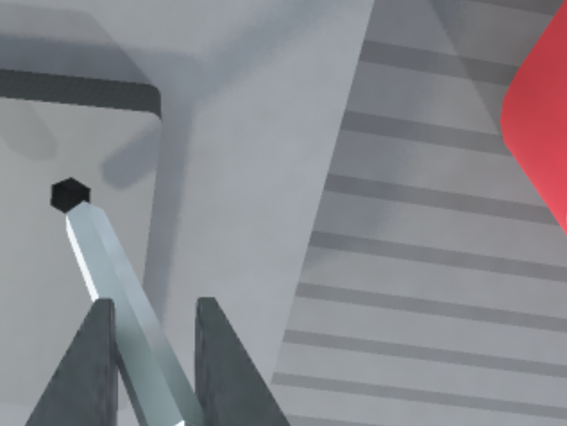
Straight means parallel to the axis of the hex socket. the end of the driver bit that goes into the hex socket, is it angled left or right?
left

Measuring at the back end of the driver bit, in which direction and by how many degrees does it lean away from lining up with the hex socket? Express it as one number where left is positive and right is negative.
-11.0°

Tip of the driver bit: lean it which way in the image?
Right

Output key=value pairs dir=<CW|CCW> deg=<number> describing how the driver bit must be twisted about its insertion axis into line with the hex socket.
dir=CW deg=6.8

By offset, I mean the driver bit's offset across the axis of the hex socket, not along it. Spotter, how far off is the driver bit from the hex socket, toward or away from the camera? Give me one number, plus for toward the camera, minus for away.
+0.8 mm

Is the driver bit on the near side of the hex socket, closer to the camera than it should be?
Yes

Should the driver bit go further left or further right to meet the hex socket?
left

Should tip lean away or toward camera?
toward
